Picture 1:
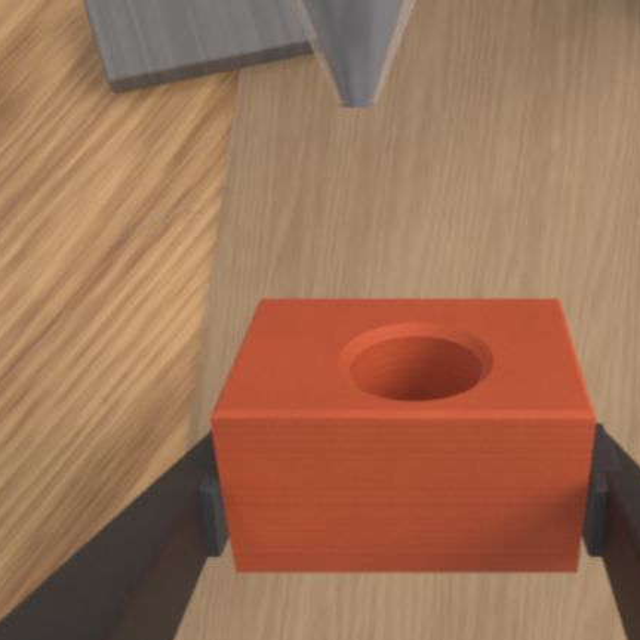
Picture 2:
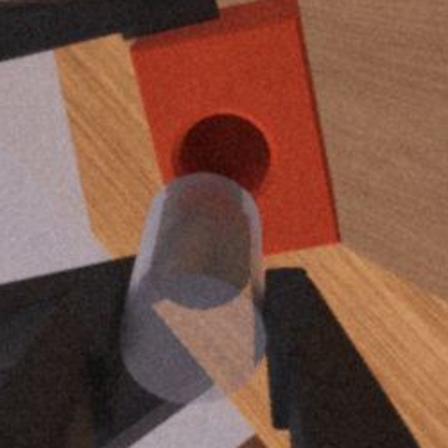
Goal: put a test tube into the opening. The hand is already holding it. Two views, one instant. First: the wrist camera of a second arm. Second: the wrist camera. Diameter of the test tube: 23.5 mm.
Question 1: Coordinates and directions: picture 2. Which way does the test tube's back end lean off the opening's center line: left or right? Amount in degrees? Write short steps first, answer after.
Tip at (207, 190)
50 mm back along its center line: (197, 290)
If it were straight, that would be at (187, 291)
The difference has a component of 9.9 px right
At about 5.69 px/mm, that's 9.9 / 5.69 = 1.7 mm
Its back end leans asin(1.7 / 50) = 2° that way, so its tip points left
So: right, 2°

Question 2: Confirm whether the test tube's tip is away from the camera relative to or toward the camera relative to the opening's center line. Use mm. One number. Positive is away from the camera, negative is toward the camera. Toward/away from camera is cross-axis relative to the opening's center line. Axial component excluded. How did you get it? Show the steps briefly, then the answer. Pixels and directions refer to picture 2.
Picture 2: tip at (207, 190), opening at (224, 159)
Picture 1: tip at (357, 104), opening at (416, 358)
Let g be the gap along the axis, d the offset away from picture 2's camera, and s the offset to the right in picture 2
s ≈ -2.8 mm
In picture 2 it looks 7.4 mm out along the axis: 0.33 g + 0.94 d + 0.02 s = 7.4
In picture 1 it looks 40.7 mm out along the axis: 0.86 g - 0.2 d + 0.46 s = 40.7
Solving: g = 46.8 mm, d = -8.5 mm
So: -8.5

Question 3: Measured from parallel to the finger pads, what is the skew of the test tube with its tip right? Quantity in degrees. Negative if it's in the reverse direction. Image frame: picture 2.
1

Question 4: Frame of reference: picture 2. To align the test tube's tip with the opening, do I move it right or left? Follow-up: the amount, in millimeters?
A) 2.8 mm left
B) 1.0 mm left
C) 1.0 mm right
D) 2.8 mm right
D
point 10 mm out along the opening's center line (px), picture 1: (415, 311)
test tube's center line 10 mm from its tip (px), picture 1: (354, 37)
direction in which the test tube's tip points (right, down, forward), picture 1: [-0.01, 0.88, 0.47]
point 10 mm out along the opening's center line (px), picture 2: (222, 172)
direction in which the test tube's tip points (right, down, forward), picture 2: [0.00, -0.36, 0.93]
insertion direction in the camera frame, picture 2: [0.04, -0.36, 0.93]
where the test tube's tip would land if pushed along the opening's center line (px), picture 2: (219, 128)
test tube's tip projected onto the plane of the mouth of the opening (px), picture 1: (369, 357)

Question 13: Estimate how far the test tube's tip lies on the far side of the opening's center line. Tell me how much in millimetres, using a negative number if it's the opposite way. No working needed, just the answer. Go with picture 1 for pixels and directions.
1.1

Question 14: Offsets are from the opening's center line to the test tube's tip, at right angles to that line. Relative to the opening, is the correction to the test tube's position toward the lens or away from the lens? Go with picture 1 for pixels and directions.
Toward the lens
